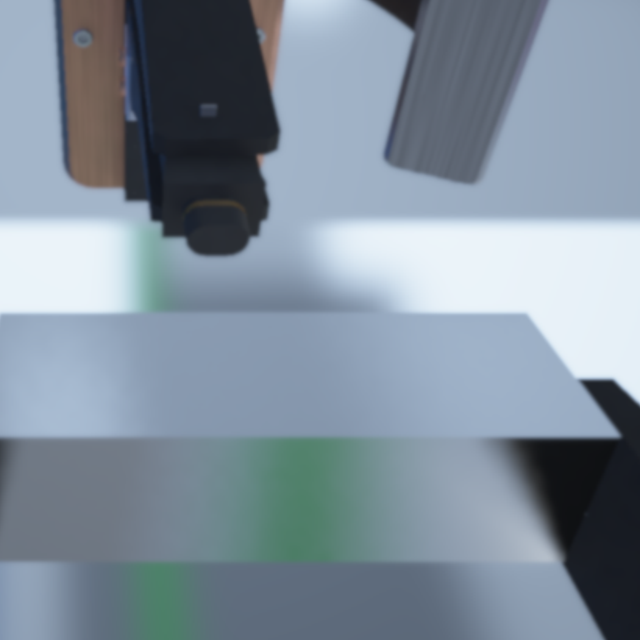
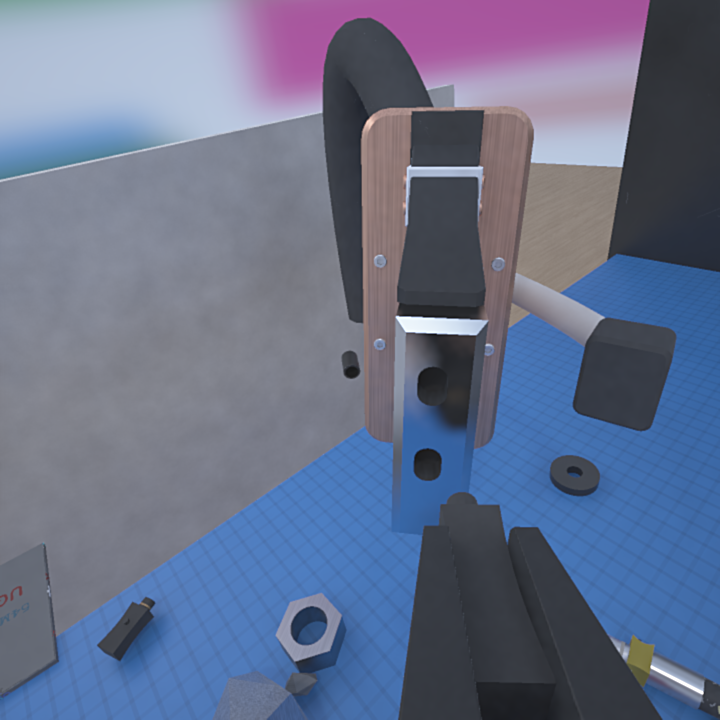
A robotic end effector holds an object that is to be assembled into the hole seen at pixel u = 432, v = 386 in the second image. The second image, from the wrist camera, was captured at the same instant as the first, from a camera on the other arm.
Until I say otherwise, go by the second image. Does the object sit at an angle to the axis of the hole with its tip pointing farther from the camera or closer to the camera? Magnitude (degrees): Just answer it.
closer, 1°
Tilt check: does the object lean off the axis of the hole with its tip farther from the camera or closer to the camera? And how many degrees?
closer, 1°
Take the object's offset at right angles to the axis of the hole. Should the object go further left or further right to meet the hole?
left
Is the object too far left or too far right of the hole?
right
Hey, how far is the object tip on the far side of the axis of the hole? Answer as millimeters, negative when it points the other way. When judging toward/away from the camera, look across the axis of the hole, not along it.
16.7
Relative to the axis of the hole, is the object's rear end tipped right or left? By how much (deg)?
right, 7°
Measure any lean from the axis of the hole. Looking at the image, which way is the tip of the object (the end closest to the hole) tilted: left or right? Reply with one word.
left
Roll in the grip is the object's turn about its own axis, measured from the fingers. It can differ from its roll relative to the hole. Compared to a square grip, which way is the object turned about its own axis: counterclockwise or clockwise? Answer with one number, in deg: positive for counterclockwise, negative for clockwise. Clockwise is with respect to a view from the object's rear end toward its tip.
0
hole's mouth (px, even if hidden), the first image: (376, 364)
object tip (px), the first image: (218, 241)
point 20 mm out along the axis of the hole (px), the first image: (329, 254)
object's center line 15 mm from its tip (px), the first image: (205, 169)
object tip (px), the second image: (460, 508)
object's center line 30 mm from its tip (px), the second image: (500, 696)
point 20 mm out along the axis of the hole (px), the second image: (430, 448)
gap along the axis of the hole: 14.7 mm
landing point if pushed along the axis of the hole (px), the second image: (457, 457)
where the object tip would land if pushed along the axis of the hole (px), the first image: (235, 322)
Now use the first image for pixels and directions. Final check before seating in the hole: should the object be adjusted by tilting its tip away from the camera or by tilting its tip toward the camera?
It should be adjusted by tilting its tip 7° toward the camera.
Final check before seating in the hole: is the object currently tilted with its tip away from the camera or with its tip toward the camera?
It is tilted with its tip 7° away from the camera.
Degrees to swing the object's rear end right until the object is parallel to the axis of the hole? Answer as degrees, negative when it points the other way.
-1
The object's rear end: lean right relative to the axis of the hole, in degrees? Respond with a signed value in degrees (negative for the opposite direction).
1
